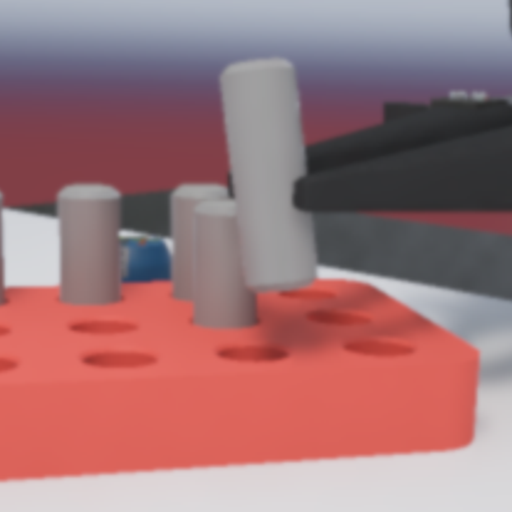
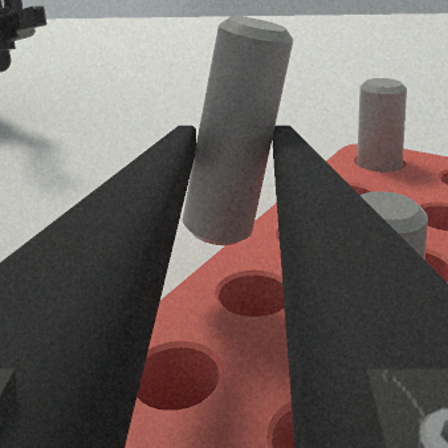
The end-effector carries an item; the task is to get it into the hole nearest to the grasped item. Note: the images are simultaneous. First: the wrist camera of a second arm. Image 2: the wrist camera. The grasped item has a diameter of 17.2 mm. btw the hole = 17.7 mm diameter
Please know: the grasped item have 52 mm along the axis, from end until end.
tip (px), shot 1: (282, 289)
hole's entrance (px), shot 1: (253, 351)
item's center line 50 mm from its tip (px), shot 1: (257, 70)
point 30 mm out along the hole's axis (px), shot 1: (255, 227)
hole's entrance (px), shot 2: (254, 291)
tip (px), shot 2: (216, 230)
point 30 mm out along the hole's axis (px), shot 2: (254, 179)
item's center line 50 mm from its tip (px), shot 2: (256, 30)
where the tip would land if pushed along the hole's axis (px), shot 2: (217, 292)
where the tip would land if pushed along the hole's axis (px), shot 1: (281, 359)

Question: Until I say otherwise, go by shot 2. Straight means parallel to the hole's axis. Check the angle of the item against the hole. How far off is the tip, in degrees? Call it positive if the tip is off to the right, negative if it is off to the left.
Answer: -11°

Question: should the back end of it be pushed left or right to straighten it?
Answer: left

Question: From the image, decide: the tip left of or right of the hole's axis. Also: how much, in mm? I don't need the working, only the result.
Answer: left, 9.2 mm

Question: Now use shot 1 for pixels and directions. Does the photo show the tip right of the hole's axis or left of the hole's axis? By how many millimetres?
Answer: right, 6.7 mm

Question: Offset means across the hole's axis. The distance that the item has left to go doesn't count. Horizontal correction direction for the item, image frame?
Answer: left
